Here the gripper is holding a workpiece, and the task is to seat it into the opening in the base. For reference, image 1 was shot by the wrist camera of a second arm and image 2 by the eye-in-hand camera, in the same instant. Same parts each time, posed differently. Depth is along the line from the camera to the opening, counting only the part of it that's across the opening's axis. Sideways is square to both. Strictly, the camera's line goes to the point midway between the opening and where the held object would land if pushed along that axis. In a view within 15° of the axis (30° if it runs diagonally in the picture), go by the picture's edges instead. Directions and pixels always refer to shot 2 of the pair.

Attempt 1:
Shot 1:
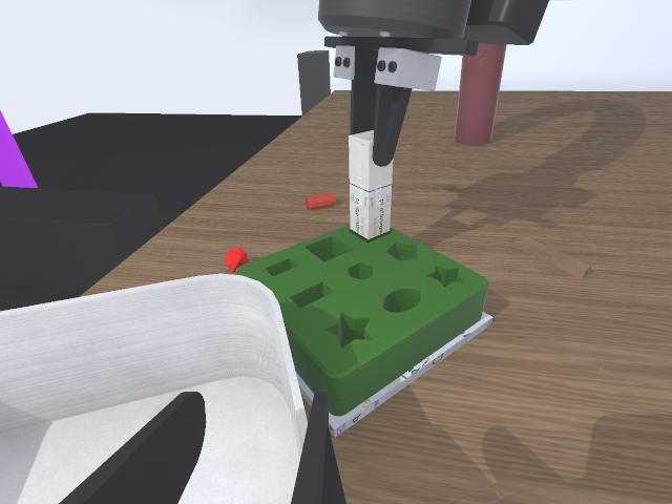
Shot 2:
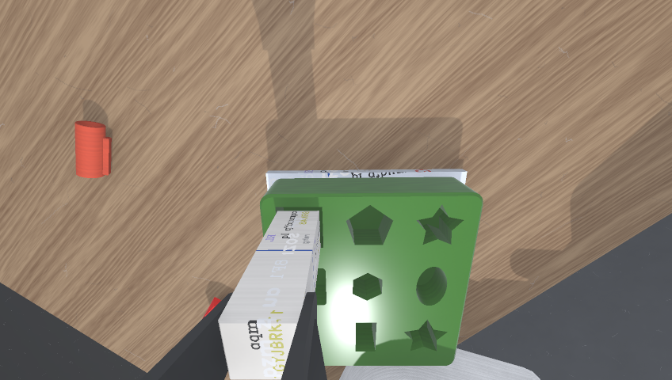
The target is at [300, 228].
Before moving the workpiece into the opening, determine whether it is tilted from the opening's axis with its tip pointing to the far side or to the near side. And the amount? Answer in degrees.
0°
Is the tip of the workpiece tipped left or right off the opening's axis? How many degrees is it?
0°
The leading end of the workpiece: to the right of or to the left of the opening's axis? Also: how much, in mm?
0 mm
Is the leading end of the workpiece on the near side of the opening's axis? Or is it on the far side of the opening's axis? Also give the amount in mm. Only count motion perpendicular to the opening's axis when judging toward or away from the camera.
0 mm

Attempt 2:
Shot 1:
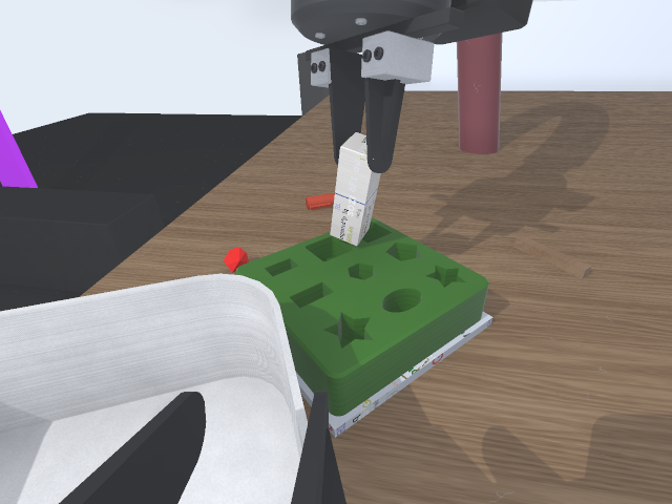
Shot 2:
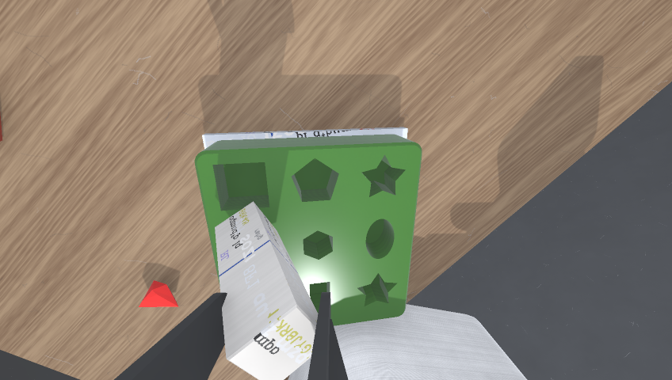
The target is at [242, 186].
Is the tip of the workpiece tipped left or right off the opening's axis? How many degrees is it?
left, 15°
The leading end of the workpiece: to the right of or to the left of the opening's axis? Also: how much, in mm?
right, 9 mm
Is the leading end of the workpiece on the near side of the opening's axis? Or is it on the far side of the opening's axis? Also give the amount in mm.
far side, 16 mm

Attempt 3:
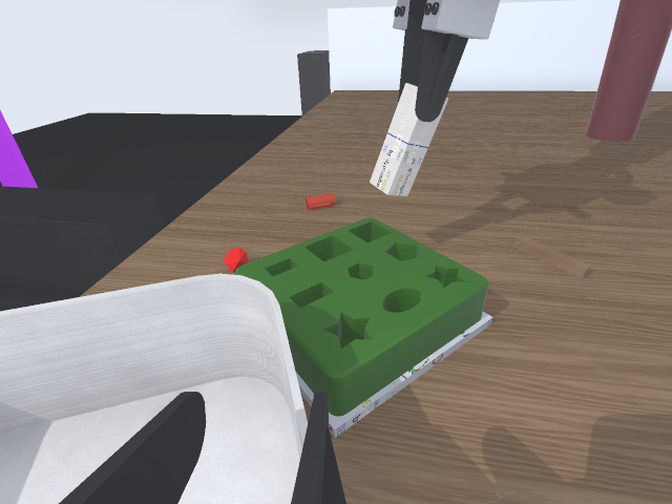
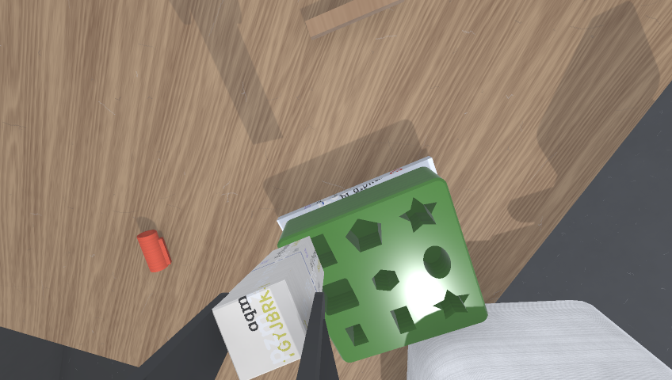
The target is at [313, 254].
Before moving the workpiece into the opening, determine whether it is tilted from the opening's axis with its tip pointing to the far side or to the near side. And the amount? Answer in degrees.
far side, 19°
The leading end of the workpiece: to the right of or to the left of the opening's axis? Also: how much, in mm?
left, 7 mm
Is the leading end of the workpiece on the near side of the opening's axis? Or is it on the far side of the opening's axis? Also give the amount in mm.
near side, 13 mm

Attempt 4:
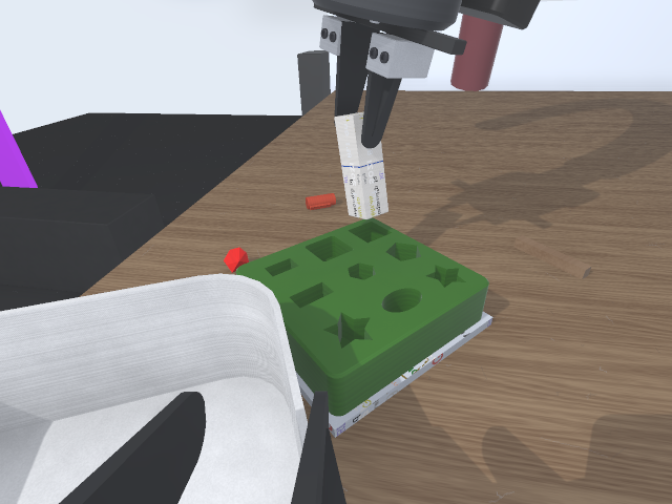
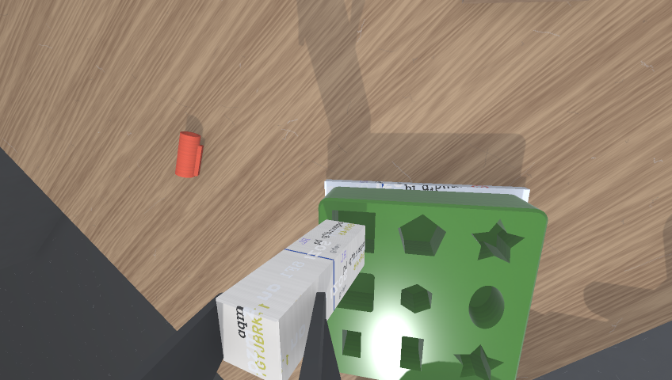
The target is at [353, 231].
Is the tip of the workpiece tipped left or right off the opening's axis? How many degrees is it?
right, 12°
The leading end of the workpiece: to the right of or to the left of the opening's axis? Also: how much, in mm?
left, 2 mm

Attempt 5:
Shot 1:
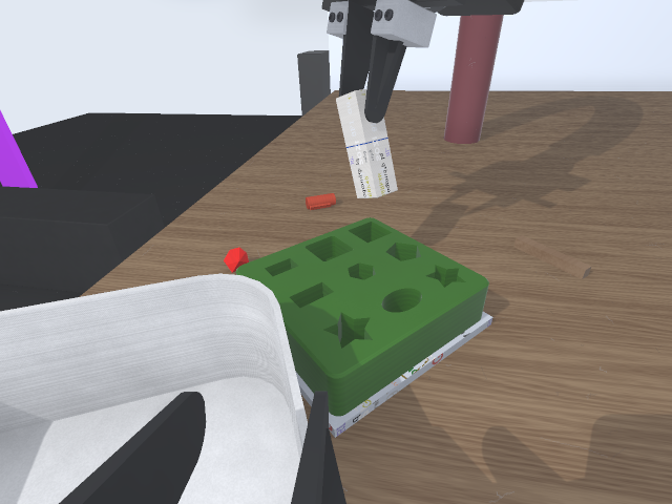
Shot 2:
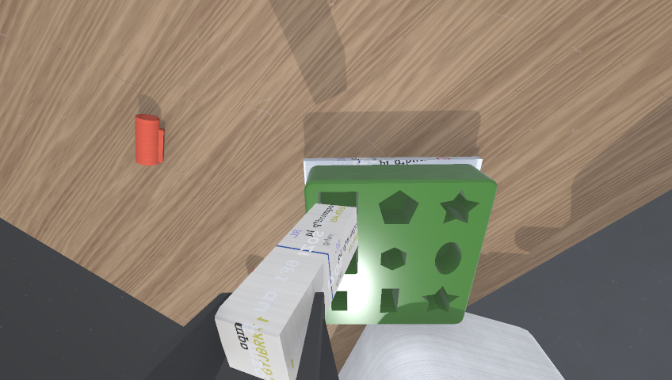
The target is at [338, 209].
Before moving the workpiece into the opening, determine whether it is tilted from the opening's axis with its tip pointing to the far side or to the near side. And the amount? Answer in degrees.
0°
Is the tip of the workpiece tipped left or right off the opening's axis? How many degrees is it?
right, 19°
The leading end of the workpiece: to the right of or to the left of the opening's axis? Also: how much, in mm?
0 mm
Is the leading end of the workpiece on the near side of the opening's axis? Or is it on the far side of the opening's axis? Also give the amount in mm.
near side, 7 mm

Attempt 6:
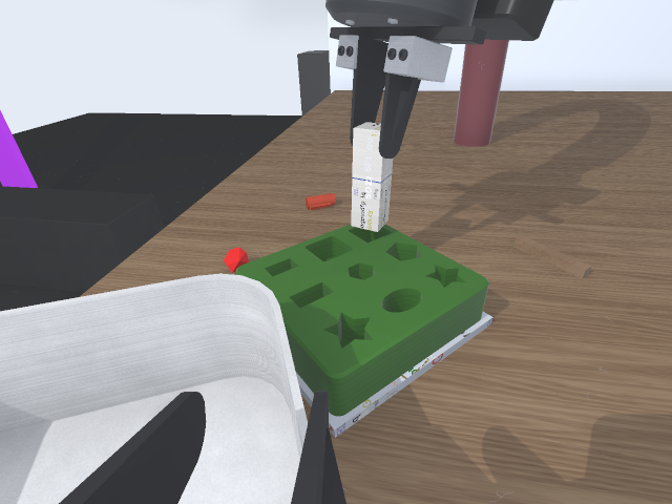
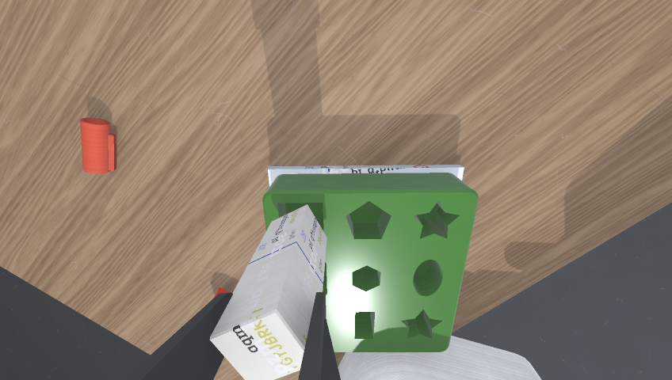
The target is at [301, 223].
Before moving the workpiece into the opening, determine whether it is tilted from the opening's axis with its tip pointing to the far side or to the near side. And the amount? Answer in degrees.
far side, 2°
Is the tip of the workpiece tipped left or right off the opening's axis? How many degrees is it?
right, 1°
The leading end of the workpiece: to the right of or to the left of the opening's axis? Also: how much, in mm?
0 mm
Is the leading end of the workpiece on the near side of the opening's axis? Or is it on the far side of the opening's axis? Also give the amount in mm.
0 mm
